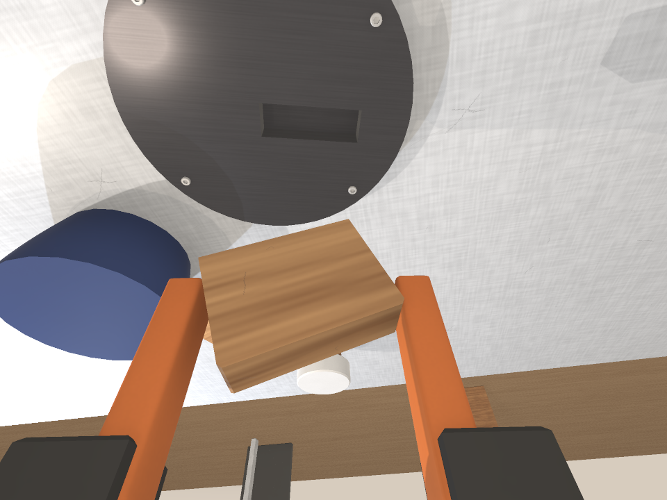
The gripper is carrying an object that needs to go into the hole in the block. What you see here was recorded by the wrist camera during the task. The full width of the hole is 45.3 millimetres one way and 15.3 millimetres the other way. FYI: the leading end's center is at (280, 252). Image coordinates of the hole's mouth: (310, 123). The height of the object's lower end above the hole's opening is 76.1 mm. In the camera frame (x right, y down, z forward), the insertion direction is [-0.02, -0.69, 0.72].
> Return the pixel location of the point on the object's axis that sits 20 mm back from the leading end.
(301, 302)
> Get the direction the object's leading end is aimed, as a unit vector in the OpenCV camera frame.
[-0.38, -0.65, 0.65]
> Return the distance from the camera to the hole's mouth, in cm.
16.1 cm
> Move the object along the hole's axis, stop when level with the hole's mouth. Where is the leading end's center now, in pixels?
(295, 141)
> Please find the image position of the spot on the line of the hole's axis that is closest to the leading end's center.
(302, 231)
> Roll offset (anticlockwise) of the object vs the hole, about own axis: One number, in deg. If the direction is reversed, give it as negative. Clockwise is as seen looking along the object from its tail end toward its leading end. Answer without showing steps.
3.9
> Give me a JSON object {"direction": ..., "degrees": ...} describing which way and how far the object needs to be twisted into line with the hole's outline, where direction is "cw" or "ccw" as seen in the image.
{"direction": "cw", "degrees": 3.9}
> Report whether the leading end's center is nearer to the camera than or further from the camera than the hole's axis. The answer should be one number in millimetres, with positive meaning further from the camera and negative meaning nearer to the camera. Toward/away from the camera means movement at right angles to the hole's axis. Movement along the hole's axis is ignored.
9.4
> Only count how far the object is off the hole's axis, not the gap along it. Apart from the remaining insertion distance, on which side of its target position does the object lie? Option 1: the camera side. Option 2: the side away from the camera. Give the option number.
2
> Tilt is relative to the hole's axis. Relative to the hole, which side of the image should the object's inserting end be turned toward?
Right
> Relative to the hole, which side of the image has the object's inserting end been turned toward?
Left
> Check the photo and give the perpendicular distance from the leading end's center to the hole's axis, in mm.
11.1
